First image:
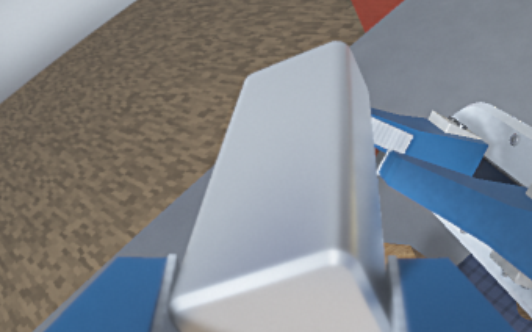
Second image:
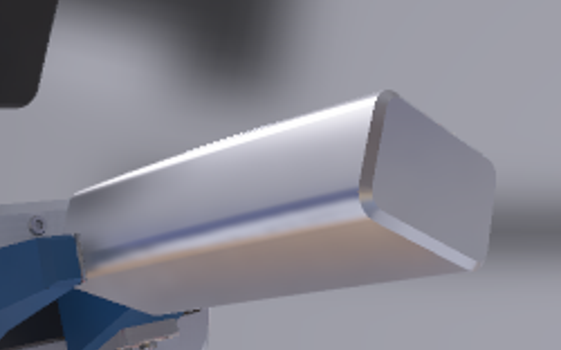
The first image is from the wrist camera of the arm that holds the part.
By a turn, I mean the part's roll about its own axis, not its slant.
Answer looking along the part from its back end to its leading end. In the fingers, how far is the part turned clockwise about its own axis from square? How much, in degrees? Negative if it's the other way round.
-24
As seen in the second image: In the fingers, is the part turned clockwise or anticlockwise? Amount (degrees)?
24° clockwise
